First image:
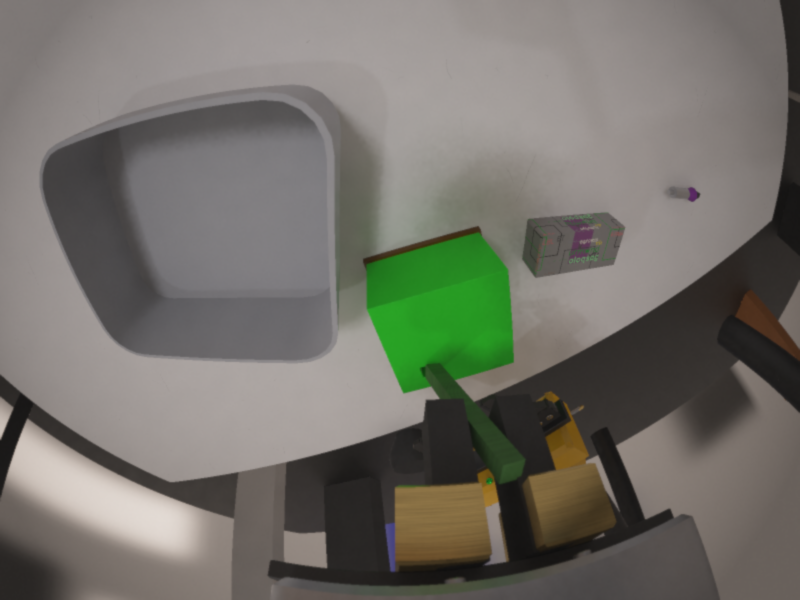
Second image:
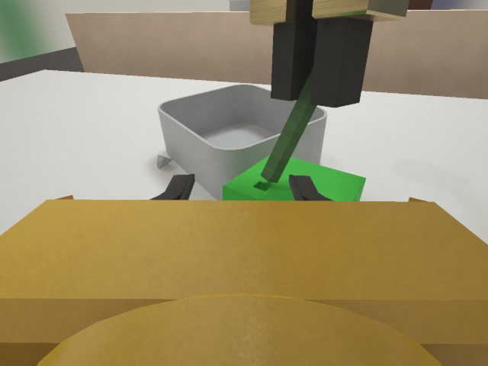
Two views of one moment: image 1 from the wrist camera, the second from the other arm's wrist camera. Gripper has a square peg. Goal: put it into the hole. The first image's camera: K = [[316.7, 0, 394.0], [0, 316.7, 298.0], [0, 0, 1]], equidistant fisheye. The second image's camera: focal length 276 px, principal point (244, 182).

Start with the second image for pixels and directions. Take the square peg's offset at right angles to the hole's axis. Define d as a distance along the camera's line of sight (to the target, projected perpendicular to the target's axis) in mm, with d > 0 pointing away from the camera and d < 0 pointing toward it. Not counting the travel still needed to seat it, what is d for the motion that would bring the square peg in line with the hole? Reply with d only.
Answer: -2.4

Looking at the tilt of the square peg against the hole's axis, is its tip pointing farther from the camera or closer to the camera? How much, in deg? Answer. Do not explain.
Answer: closer, 13.3°

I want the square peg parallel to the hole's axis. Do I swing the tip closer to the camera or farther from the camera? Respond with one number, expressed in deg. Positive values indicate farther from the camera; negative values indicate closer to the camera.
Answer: 13.3

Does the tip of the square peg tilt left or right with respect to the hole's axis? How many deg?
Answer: left, 20.4°

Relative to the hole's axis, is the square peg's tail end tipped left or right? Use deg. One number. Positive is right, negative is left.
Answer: 20.4

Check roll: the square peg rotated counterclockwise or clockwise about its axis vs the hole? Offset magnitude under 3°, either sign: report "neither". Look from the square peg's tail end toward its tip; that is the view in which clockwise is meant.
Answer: clockwise

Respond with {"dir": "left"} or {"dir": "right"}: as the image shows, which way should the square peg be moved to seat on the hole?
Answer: {"dir": "left"}

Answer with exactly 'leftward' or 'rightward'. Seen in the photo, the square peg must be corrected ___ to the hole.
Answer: leftward
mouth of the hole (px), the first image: (429, 371)
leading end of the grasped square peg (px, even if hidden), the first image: (432, 370)
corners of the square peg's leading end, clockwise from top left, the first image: (426, 364), (438, 363), (438, 375), (426, 376)
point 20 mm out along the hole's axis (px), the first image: (435, 400)
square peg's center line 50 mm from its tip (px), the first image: (469, 418)
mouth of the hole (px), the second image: (262, 185)
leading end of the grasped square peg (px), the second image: (268, 179)
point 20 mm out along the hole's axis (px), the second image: (265, 153)
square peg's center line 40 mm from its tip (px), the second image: (301, 114)
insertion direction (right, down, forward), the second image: [-0.05, 0.88, 0.48]
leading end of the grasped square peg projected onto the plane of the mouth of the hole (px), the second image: (268, 184)
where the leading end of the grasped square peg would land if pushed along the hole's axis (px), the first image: (431, 366)
